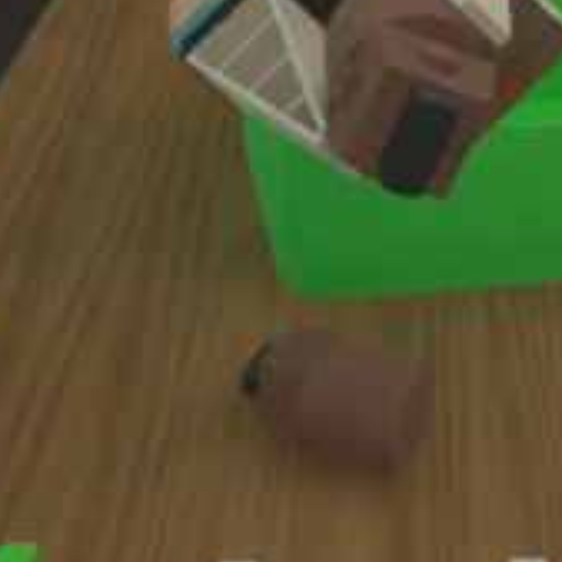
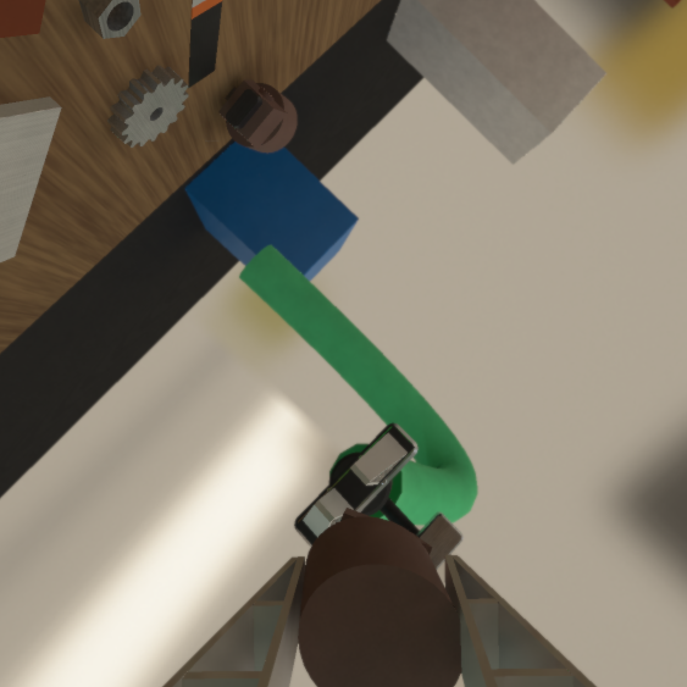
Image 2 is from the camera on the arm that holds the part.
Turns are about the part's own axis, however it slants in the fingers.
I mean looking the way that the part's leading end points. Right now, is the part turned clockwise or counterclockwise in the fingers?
Clockwise

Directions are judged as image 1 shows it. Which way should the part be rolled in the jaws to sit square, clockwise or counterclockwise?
Clockwise

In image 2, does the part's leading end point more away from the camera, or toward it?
Away
